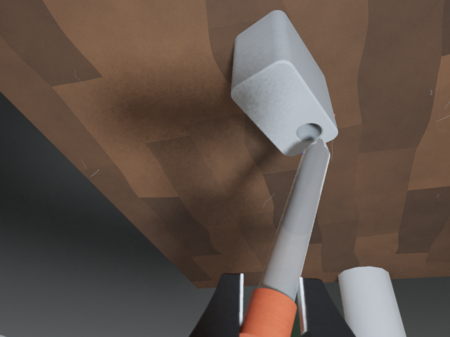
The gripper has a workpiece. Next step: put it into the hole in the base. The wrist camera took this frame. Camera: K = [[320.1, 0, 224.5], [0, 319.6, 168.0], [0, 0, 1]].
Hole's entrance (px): [309, 133]
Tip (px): [320, 139]
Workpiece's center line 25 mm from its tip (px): [311, 172]
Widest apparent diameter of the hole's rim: 26 px
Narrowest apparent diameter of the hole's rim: 18 px
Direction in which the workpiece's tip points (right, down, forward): [0.37, -0.67, 0.65]
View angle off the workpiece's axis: 38.8°
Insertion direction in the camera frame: [0.06, -0.77, 0.64]
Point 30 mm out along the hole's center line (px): [315, 176]
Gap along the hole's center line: 9.5 mm

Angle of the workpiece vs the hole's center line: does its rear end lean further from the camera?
No

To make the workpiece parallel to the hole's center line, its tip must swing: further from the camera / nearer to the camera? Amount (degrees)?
10.2° nearer

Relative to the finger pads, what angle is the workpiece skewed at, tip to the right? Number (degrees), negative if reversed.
+18.6

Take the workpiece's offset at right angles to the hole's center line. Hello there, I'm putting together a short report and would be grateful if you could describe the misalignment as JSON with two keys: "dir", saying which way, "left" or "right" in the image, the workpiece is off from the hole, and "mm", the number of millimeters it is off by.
{"dir": "right", "mm": 5.4}

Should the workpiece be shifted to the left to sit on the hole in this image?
Yes

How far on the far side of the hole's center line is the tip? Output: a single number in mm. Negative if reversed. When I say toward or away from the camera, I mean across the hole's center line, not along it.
-3.2
